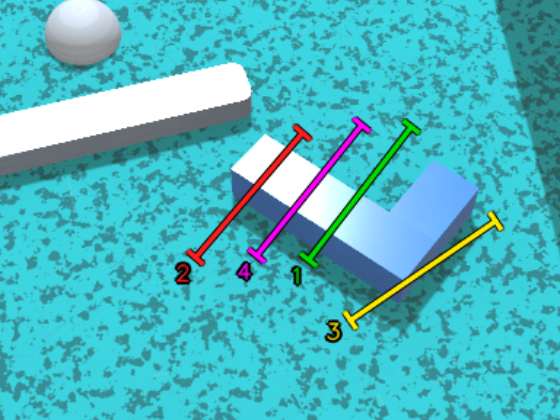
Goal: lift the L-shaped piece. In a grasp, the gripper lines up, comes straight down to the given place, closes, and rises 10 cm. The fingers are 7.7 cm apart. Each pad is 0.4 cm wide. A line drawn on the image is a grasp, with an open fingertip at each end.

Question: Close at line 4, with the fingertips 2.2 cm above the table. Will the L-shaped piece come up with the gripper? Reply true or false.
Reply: false
